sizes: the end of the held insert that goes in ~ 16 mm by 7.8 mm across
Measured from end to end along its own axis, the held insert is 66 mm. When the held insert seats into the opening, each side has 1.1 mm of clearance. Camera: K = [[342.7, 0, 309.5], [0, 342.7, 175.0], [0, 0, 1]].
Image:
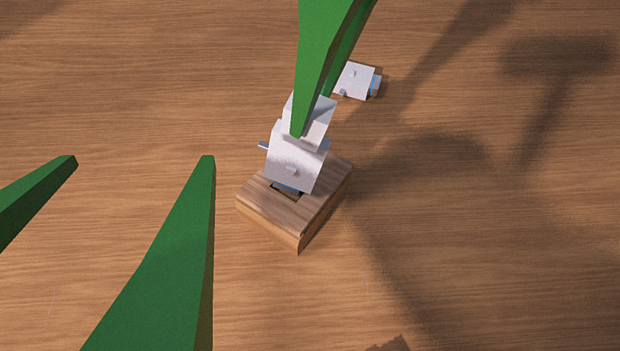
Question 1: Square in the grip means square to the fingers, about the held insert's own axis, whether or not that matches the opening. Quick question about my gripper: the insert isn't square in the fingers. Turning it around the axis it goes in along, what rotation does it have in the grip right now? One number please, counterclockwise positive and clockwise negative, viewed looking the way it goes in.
11°
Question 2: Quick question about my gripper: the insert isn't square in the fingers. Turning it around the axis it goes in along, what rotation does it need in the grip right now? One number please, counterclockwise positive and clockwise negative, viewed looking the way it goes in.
-11°
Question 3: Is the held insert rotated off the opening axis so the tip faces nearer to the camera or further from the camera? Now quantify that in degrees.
2° further
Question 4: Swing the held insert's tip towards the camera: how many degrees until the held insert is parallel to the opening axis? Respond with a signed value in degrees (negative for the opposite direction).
2
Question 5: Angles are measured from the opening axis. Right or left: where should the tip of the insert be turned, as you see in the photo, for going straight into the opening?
right
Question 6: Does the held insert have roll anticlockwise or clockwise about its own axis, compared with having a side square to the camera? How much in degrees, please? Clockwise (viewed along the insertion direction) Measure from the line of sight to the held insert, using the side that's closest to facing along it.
5° clockwise
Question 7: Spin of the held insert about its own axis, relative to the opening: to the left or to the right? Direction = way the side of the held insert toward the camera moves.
Right
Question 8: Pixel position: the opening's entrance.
[287, 188]
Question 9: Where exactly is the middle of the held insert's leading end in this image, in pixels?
[286, 186]
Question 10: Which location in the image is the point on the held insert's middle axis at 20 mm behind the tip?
[293, 166]
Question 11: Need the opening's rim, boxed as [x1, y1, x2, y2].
[270, 175, 305, 201]
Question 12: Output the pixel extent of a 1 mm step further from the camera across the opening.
1.3
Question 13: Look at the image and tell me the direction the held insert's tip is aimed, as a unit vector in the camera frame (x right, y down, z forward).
[-0.22, 0.58, 0.78]
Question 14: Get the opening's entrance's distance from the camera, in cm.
20.6 cm
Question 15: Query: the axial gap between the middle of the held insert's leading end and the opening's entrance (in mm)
1.1
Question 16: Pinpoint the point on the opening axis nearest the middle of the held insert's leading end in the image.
[288, 187]
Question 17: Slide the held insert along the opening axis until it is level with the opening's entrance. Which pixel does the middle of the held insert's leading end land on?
[286, 187]
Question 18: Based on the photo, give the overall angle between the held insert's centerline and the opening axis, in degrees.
6
